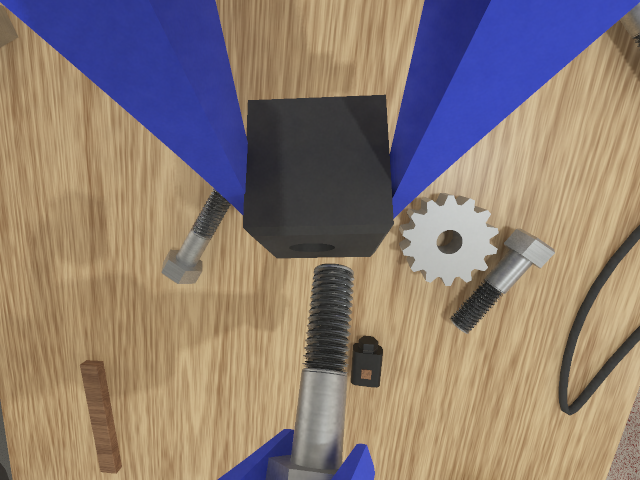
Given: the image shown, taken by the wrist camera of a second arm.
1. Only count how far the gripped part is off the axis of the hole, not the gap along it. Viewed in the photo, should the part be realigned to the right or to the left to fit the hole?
Left
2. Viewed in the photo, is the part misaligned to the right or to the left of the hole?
Right
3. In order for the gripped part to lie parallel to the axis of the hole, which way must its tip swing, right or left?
Left
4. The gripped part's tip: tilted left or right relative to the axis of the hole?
Right
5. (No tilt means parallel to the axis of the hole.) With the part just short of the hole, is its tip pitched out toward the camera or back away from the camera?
Back away from the camera
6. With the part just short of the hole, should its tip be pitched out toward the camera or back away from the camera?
Out toward the camera
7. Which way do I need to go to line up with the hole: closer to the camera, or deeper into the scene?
Closer to the camera.
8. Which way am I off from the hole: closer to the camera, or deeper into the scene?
Deeper into the scene.
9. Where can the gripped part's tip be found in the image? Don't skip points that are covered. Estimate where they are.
[334, 270]
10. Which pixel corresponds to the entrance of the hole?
[312, 247]
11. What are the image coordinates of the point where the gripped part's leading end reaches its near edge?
[335, 263]
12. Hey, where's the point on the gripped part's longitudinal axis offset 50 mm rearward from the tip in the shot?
[320, 418]
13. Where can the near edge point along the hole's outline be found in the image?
[311, 243]
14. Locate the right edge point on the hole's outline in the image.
[335, 247]
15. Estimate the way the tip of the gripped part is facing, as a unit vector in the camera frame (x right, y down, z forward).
[0.11, -0.90, 0.43]
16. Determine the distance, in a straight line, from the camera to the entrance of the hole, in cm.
11.8 cm
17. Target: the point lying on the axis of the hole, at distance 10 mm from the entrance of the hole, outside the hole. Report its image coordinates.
[312, 275]
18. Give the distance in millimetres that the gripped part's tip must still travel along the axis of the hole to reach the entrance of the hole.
7.2 mm
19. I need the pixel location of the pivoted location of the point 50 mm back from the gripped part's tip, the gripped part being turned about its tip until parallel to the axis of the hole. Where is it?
[337, 412]
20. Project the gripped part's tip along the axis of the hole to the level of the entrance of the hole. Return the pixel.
[333, 252]
